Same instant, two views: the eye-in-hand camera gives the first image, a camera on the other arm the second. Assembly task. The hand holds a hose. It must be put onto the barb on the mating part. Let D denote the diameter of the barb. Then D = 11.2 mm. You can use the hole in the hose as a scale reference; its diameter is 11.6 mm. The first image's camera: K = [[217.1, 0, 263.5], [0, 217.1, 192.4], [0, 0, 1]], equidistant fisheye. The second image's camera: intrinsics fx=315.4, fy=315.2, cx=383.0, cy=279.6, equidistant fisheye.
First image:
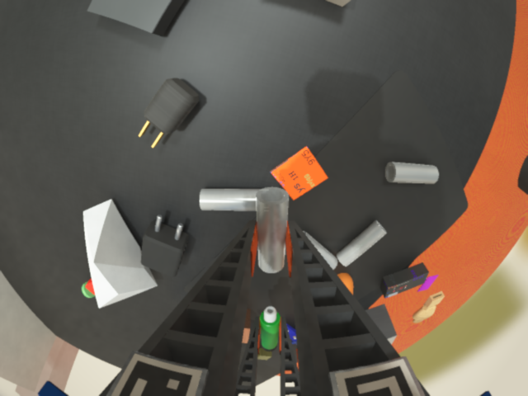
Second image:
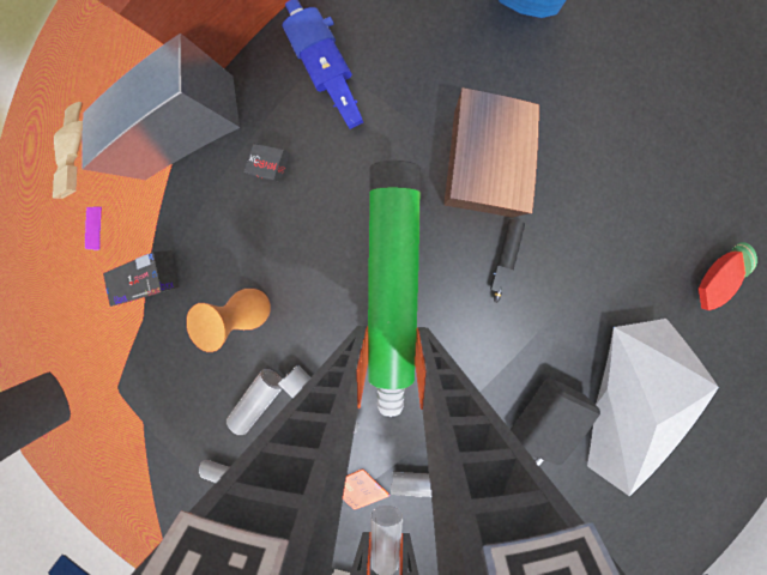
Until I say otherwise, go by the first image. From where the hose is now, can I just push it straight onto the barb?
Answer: Yes. It's lined up and straight, so push it straight on.
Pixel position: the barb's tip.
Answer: [270, 310]
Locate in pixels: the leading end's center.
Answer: [271, 263]
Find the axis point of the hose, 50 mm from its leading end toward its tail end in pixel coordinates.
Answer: [272, 197]
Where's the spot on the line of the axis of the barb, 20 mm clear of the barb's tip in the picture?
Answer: [270, 299]
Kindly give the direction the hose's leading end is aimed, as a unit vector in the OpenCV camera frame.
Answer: [0.01, 0.85, 0.52]
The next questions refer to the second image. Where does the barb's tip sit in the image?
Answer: [390, 410]
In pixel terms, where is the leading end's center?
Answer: [386, 515]
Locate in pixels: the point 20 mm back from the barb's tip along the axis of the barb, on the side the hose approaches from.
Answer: [389, 449]
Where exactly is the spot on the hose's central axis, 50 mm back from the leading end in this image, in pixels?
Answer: [384, 564]
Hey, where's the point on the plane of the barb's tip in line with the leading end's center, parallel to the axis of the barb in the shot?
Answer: [390, 410]
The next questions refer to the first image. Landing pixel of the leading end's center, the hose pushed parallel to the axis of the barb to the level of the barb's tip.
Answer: [270, 310]
